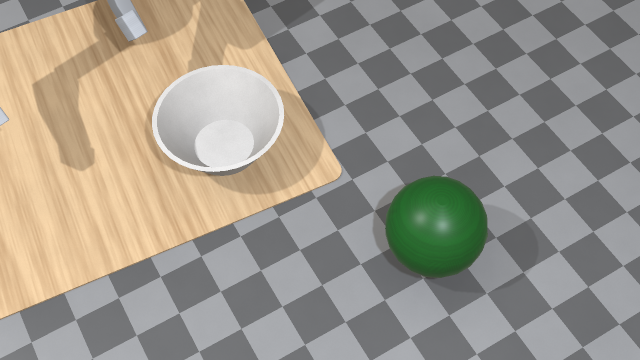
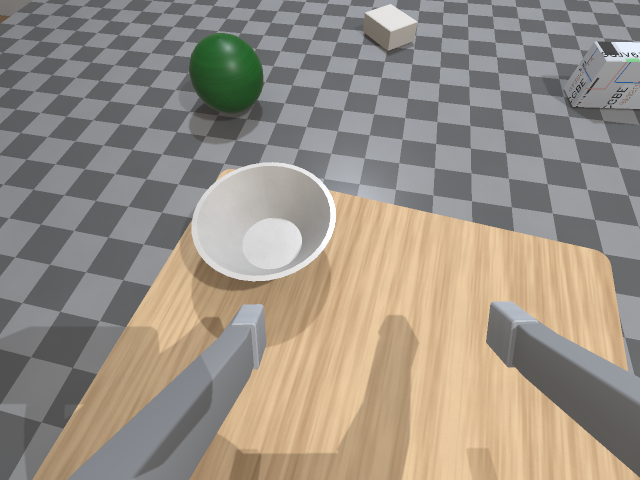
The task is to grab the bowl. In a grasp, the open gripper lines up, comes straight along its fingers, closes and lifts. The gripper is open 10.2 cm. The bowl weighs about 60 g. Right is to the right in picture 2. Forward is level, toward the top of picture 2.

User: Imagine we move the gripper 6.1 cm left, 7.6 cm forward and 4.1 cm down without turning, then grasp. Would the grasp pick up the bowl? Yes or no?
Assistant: Yes

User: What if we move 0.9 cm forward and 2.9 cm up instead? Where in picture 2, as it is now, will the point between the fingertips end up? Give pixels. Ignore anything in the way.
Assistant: (382, 279)

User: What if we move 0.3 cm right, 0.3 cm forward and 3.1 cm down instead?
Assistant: (374, 335)

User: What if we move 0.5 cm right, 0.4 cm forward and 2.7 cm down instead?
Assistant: (378, 331)

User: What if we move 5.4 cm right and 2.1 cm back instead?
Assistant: (507, 370)
